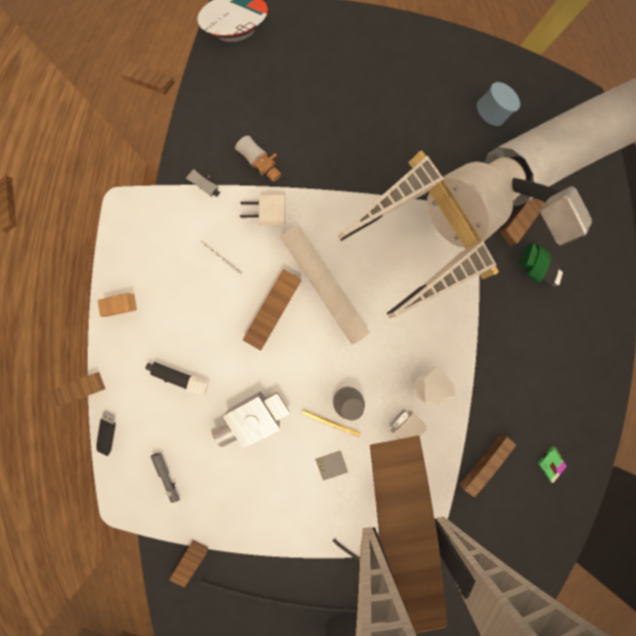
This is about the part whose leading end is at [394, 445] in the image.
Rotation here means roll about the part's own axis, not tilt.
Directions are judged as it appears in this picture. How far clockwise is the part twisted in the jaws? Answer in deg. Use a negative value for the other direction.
-17
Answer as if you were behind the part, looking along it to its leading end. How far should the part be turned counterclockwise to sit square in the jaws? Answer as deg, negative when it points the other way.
-17
